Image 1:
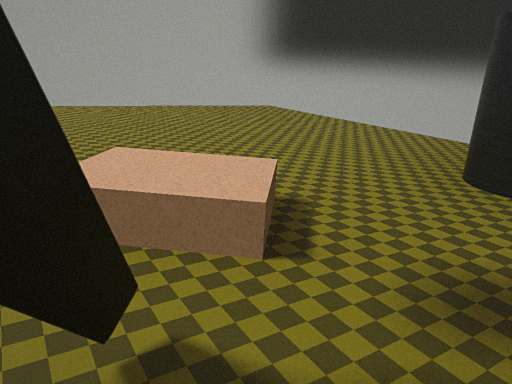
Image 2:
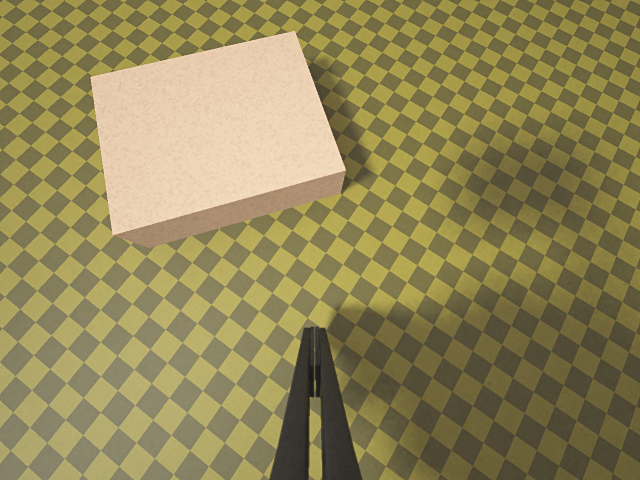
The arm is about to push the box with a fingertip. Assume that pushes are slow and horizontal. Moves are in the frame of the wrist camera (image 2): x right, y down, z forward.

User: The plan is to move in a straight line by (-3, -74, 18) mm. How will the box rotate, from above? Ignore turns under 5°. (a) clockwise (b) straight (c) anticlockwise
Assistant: c

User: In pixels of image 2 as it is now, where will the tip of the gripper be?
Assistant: (308, 149)

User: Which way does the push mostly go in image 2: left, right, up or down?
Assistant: up

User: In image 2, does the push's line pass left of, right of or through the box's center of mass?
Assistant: Right of it
